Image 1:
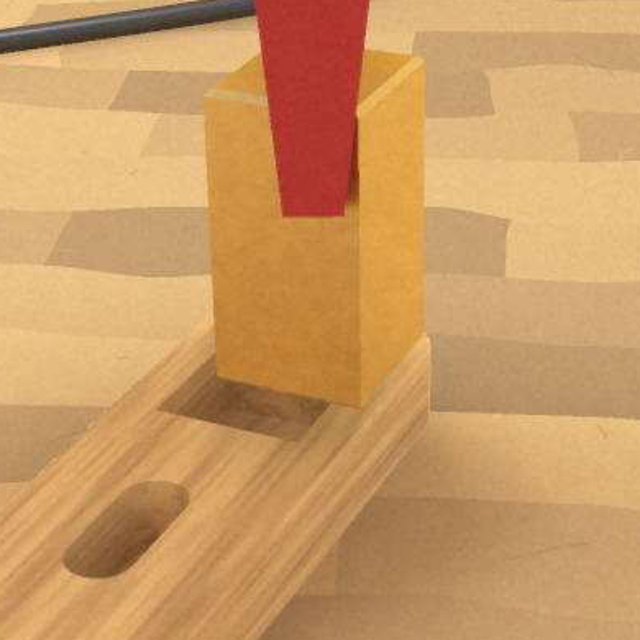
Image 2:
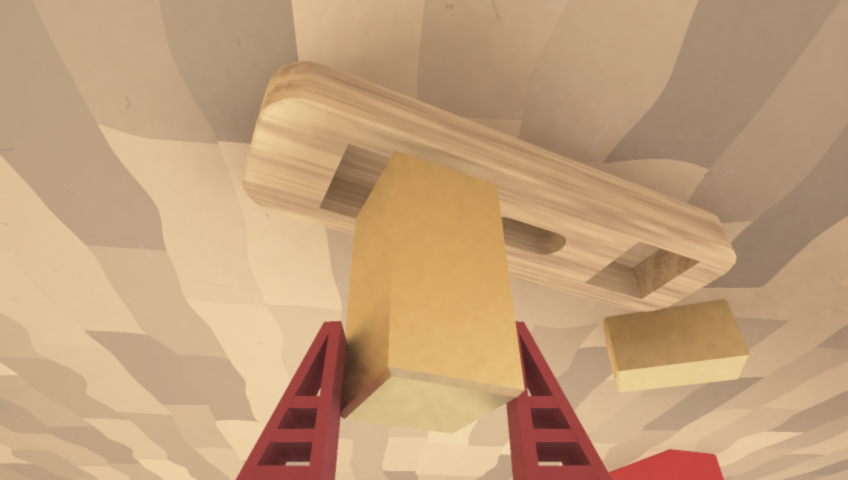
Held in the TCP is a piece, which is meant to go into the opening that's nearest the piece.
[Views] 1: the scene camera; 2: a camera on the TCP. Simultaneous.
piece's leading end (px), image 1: [321, 361]
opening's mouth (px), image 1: [259, 390]
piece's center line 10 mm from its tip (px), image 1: [319, 288]
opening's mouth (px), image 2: [379, 192]
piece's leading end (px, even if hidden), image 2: [423, 199]
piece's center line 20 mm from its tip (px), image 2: [424, 295]
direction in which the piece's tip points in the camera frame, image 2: [-0.01, -0.80, 0.60]
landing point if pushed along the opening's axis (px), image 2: [423, 164]
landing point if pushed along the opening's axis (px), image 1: [321, 424]
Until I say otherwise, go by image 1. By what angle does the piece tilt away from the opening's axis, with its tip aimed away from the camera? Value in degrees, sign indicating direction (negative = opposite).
0
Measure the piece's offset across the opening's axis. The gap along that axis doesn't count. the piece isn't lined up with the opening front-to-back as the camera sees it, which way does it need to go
back, away from the camera
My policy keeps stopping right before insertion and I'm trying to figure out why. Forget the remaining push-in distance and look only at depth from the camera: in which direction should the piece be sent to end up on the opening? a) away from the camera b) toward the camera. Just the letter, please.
a
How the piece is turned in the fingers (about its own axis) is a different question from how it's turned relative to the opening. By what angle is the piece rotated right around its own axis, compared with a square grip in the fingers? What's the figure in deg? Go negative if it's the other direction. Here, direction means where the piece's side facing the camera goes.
-26
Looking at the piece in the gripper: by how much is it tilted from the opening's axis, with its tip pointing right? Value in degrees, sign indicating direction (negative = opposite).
+1
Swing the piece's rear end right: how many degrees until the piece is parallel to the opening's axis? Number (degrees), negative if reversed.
+1
